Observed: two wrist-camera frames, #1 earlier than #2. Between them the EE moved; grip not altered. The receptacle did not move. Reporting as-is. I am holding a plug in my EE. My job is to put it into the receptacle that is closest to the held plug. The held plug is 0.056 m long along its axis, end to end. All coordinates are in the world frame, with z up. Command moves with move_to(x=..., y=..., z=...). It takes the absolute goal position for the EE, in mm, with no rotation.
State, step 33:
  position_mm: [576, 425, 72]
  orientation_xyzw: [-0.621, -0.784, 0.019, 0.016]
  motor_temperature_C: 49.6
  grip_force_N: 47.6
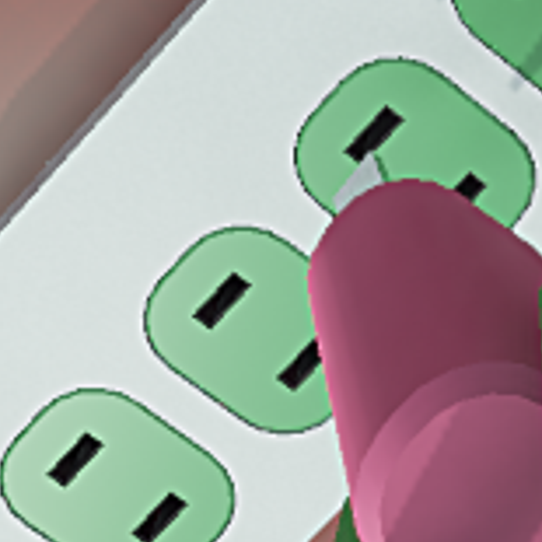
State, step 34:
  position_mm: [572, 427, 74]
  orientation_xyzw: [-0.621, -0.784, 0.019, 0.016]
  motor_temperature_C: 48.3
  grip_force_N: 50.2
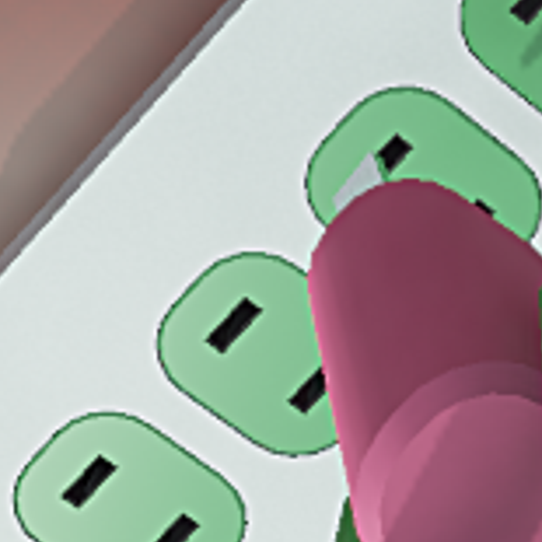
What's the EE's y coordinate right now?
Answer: 427 mm
